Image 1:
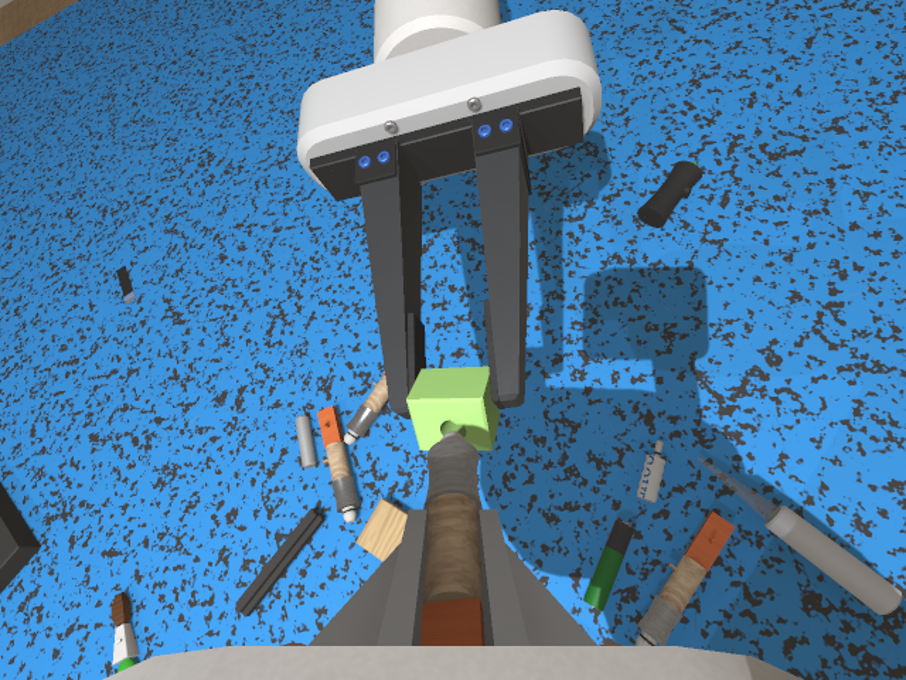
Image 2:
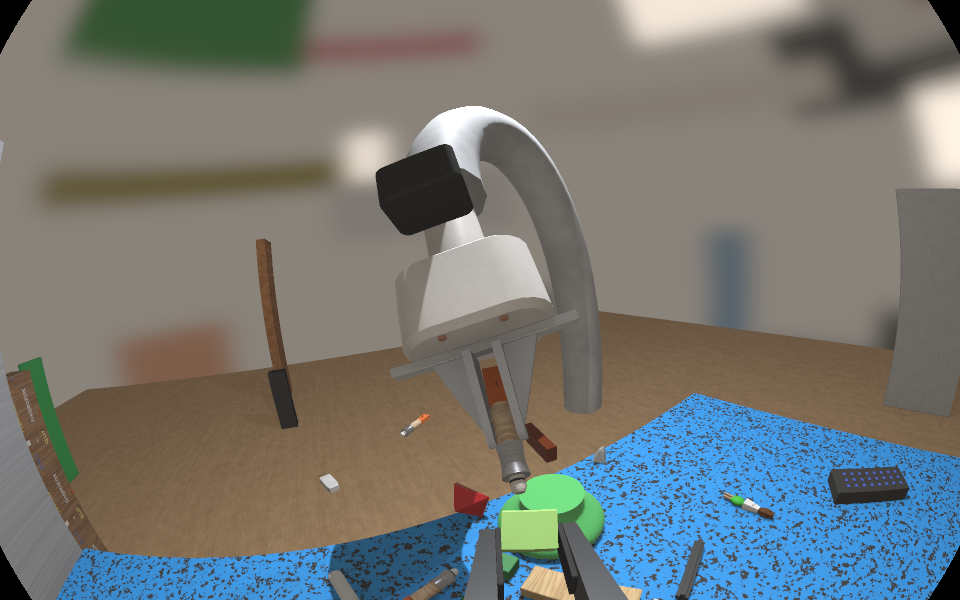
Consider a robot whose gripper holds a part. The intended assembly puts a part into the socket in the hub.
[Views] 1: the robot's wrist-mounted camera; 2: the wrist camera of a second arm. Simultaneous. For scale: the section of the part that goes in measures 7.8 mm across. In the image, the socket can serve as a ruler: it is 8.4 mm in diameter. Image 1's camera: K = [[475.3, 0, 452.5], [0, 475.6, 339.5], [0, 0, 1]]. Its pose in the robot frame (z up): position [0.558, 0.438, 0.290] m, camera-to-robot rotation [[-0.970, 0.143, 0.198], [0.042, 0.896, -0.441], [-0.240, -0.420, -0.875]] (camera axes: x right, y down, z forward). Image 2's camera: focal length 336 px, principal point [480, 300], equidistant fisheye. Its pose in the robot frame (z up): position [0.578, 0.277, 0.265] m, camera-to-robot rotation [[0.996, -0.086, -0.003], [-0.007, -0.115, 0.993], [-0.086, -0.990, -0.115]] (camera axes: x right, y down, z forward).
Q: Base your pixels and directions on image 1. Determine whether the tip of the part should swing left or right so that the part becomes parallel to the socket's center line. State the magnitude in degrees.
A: right, 12 degrees

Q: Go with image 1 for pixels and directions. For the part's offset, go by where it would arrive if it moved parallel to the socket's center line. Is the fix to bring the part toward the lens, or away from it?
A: Away from the lens, 6.2 mm.

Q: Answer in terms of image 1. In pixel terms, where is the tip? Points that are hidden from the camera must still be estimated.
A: [453, 437]

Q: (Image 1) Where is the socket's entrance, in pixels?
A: [453, 430]

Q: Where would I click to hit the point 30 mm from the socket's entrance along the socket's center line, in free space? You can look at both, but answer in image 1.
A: [428, 505]

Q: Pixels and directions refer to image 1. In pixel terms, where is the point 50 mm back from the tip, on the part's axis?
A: [453, 610]

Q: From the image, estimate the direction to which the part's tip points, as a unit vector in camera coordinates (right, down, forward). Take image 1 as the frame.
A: [0.00, -0.50, 0.87]

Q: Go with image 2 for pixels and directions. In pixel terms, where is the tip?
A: [520, 492]

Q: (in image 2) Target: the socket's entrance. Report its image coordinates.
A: [526, 514]

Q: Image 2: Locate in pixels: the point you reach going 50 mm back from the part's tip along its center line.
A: [500, 406]

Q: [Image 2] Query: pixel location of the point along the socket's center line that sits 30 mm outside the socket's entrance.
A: [526, 457]

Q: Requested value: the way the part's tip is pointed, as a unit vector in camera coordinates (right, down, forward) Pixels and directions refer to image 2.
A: [0.15, 0.63, -0.76]

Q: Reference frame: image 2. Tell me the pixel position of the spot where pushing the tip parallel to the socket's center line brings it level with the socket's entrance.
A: [520, 512]

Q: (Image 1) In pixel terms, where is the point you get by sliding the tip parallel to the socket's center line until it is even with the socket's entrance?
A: [459, 416]

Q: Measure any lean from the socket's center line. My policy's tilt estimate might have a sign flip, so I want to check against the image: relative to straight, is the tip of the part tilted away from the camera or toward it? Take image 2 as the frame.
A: The tip is tilted toward the camera.

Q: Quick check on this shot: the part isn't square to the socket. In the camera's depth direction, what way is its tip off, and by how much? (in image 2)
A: Toward the camera, 3°
